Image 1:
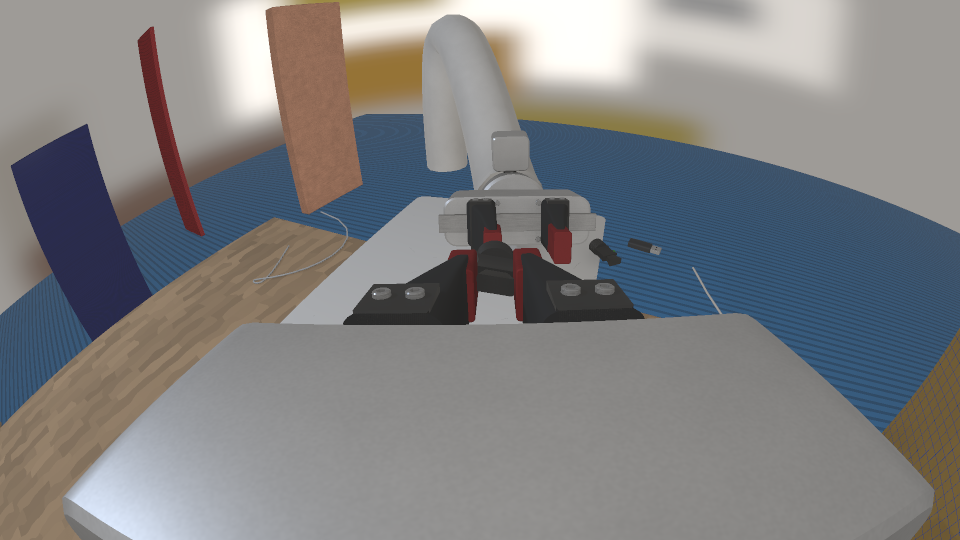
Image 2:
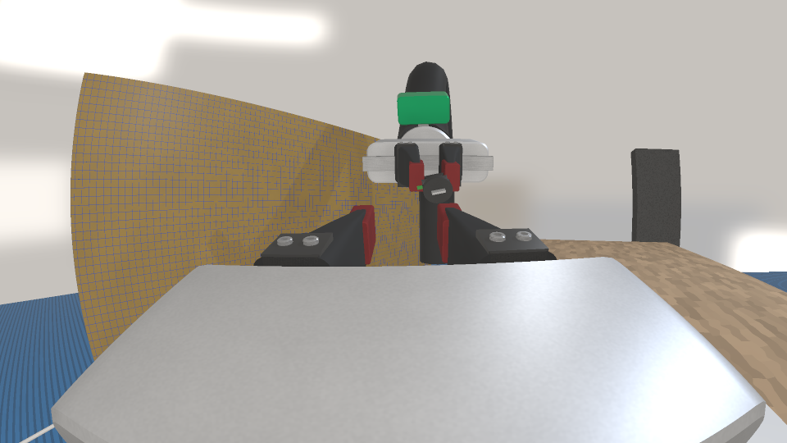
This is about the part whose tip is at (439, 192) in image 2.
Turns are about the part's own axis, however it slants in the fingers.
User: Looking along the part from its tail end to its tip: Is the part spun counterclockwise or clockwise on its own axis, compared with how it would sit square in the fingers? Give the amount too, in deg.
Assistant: clockwise, 11°
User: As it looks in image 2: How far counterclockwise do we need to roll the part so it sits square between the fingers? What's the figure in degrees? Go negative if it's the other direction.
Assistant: -11
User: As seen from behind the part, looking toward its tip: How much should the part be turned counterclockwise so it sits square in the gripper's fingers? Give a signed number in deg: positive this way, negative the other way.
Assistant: 11
